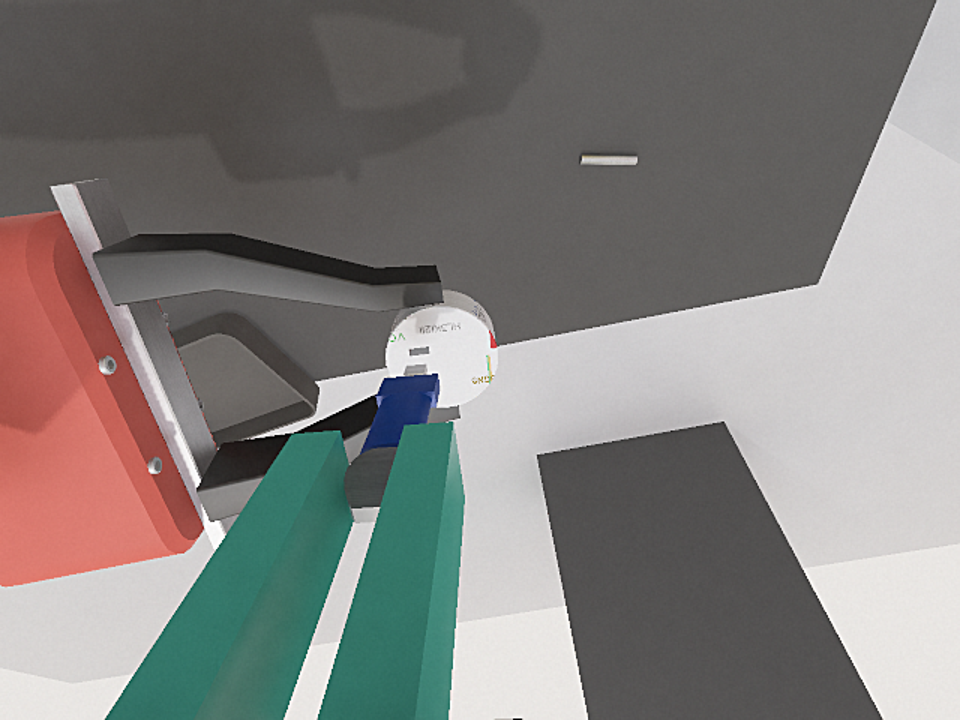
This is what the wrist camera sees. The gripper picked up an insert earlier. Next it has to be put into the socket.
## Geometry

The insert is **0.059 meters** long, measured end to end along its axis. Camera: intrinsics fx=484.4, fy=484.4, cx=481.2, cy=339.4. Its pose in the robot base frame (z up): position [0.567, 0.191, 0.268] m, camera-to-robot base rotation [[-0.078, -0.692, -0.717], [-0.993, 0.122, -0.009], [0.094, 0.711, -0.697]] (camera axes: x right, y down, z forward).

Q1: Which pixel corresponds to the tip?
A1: (417, 367)
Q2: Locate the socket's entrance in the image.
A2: (419, 351)
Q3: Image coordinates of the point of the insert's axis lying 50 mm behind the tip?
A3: (380, 483)
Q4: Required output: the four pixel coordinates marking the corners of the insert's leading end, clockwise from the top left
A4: (406, 365), (426, 363), (427, 370), (407, 372)
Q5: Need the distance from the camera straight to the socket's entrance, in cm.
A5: 15.1 cm
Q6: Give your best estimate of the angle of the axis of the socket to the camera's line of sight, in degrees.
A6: 26 degrees
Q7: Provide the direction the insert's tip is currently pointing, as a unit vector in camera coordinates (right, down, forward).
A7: [0.02, -0.40, 0.92]
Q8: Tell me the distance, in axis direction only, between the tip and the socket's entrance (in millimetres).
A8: 10.9 mm
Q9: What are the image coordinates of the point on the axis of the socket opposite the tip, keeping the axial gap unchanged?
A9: (417, 367)
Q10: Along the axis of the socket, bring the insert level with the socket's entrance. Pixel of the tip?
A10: (419, 351)
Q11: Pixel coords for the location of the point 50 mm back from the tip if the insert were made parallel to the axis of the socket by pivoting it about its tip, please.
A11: (400, 485)
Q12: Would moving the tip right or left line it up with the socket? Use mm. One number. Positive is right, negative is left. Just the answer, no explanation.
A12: 0.0
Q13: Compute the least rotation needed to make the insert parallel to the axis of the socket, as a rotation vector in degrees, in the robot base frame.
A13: [4, -1, -2]
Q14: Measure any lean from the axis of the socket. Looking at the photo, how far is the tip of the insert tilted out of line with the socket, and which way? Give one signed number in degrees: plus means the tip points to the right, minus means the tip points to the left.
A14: 5°
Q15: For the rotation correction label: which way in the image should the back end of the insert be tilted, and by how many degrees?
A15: Right, 5°
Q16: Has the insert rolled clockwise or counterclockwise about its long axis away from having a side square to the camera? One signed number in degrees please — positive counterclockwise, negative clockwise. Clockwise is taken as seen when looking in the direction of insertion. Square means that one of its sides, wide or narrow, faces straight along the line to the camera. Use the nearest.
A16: 24
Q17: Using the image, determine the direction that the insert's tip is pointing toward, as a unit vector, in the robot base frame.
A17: [-0.39, -0.08, -0.92]
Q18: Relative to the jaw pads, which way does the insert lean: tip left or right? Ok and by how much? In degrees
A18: 0 degrees
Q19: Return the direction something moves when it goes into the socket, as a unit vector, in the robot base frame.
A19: [-0.37, 0.00, -0.93]
